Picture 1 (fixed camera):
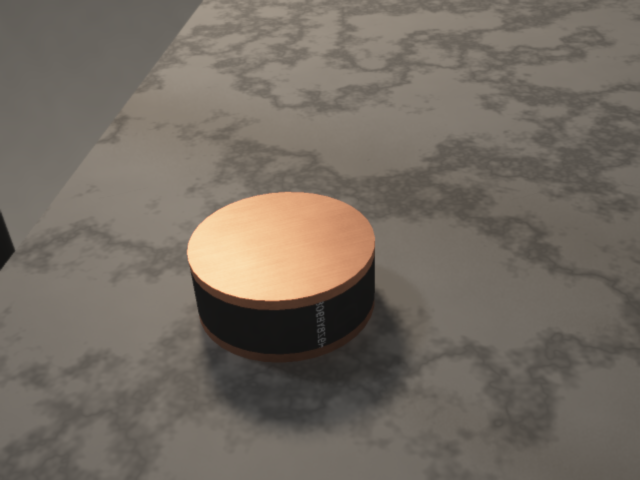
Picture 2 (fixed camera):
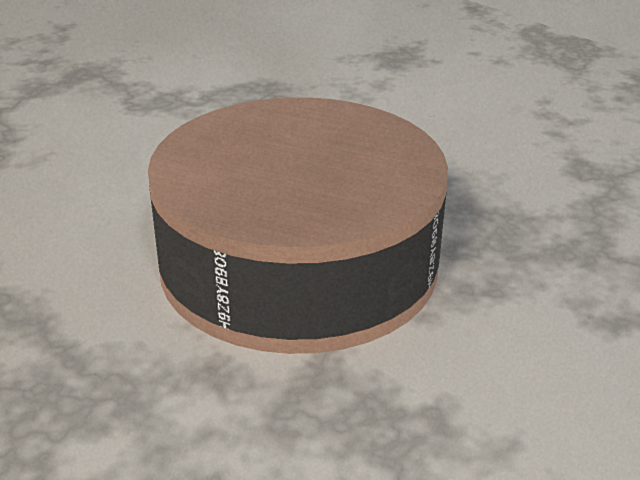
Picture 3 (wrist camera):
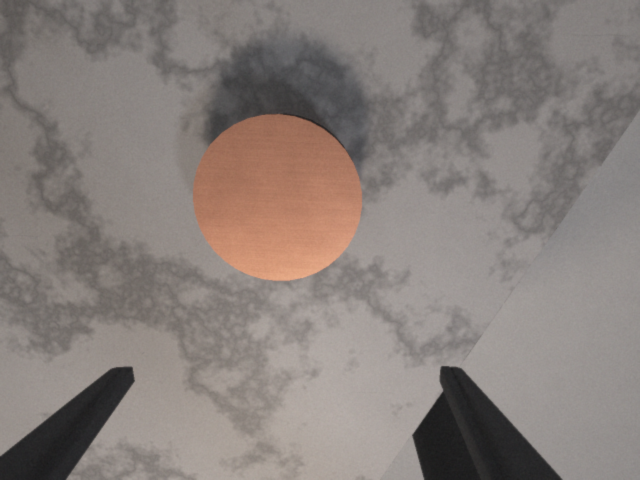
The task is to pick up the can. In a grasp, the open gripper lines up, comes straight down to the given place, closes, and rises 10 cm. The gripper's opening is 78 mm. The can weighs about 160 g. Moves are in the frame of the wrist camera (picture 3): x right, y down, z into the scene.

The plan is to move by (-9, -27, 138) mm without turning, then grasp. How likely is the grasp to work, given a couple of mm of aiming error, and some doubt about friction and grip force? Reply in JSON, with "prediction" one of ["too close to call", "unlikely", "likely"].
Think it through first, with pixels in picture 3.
Open fingertips: (222, 252) and (356, 251)
Their height above the table: 9 mm
Way in: clear.
The fingers overlap it by 26 mm from their tips.
They meet a corner or a slope.
That's too steep for friction to hold.
Answer: {"prediction": "unlikely"}

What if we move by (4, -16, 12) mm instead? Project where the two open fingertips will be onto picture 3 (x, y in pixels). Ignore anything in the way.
(166, 302) and (440, 302)

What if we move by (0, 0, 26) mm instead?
(171, 346) and (415, 346)

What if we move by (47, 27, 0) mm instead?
(319, 476) and (625, 477)

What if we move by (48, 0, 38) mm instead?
(321, 338) and (547, 337)

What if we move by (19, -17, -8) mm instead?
(198, 313) and (527, 312)

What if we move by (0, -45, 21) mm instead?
(164, 204) and (420, 202)

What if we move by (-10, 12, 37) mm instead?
(154, 373) and (380, 373)
